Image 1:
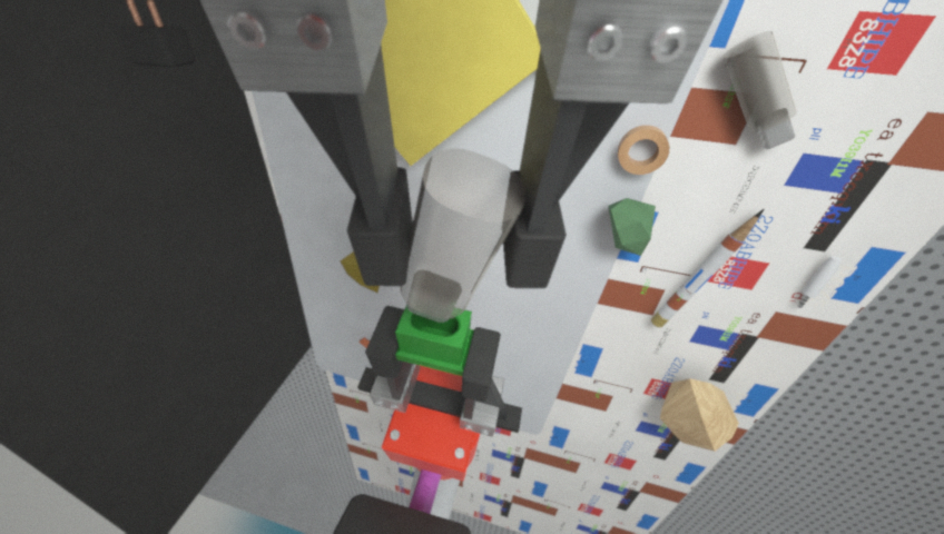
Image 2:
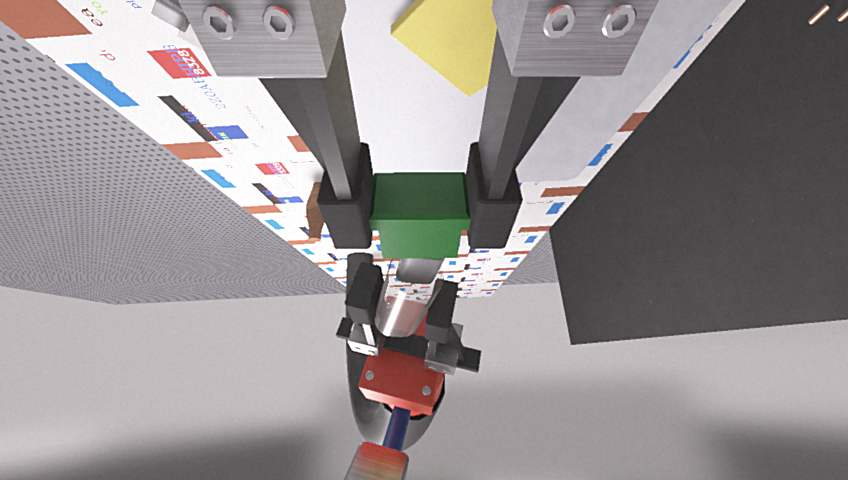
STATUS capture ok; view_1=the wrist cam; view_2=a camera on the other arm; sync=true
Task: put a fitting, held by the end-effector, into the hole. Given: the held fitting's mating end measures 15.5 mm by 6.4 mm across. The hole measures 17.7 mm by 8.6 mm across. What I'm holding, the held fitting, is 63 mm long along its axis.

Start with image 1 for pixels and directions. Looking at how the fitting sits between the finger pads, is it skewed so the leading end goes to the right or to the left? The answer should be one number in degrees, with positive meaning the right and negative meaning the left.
-12
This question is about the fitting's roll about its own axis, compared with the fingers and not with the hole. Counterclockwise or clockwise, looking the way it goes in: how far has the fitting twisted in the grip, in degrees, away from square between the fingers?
clockwise, 15 degrees
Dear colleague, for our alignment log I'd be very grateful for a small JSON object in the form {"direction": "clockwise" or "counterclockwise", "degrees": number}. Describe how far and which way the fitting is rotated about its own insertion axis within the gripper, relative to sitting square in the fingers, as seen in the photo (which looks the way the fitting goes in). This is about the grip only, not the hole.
{"direction": "clockwise", "degrees": 15}
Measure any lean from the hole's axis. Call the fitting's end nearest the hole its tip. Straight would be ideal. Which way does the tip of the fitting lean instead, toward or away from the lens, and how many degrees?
Away from the lens, 5°
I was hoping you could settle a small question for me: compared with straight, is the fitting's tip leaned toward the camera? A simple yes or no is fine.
No
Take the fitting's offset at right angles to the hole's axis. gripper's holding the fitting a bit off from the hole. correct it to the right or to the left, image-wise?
to the right
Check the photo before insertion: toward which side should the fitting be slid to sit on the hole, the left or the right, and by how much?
The right, 1.9 mm
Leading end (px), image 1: (428, 309)
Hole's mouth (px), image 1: (434, 320)
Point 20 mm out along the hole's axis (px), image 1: (432, 291)
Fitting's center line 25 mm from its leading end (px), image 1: (441, 273)
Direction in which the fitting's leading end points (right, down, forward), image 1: [-0.24, 0.55, 0.80]
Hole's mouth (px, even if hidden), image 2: (419, 240)
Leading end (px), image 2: (425, 251)
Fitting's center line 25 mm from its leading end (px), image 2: (411, 283)
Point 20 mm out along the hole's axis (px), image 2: (420, 269)
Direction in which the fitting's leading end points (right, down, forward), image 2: [0.22, -0.59, -0.78]
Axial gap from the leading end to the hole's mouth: 7.3 mm
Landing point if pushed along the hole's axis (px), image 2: (425, 240)
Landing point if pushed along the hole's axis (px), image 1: (429, 319)
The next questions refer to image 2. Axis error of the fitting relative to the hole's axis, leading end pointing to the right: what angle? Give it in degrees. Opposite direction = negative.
13
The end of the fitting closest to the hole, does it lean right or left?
It leans right.
